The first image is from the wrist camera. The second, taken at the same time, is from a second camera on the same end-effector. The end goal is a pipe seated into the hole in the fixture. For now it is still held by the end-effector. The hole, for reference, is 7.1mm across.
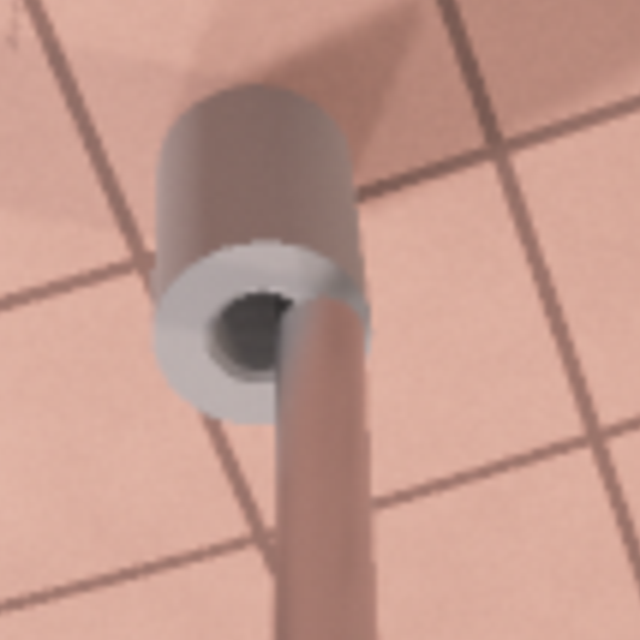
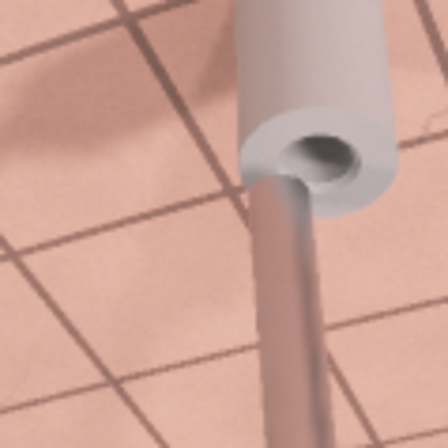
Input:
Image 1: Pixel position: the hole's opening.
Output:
[262, 336]

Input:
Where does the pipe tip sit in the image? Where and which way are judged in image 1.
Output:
[320, 334]

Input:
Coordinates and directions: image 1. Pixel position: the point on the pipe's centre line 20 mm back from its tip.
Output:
[323, 494]

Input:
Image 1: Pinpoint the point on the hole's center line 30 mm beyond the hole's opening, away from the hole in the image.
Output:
[274, 586]

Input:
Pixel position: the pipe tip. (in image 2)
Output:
[278, 196]

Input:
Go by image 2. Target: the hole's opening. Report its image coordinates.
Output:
[318, 164]

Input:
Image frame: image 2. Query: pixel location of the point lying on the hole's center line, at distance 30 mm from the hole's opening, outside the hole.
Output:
[333, 409]

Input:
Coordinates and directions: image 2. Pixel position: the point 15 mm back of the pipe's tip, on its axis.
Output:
[289, 313]

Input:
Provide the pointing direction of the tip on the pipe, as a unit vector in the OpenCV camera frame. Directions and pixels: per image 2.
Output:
[-0.06, -0.87, 0.49]

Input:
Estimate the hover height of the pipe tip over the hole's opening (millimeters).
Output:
2.5

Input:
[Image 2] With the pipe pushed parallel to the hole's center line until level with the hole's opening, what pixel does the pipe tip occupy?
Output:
[278, 177]

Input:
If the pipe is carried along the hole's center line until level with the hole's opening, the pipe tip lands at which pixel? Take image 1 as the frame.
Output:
[318, 315]

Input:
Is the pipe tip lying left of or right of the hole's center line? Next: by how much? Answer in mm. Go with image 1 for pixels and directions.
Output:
4.3 mm right

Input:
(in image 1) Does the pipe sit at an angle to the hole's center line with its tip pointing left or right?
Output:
right

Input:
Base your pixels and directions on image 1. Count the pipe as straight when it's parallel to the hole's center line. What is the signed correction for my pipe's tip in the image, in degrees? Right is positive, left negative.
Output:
-2.1°
